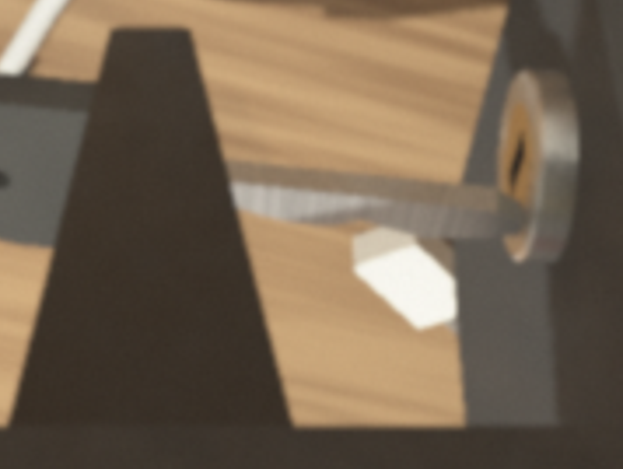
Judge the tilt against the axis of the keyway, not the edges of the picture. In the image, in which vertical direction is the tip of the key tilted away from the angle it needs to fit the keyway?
Down
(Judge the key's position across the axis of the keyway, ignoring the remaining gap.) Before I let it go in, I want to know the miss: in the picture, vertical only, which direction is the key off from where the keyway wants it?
Down
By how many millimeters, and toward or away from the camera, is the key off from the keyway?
3.5 mm toward the camera.
